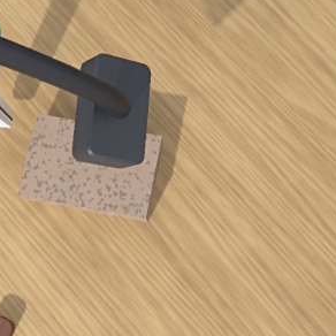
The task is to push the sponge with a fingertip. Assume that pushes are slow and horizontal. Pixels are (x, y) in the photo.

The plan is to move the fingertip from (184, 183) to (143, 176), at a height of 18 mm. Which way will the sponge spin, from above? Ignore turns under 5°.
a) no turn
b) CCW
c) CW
a
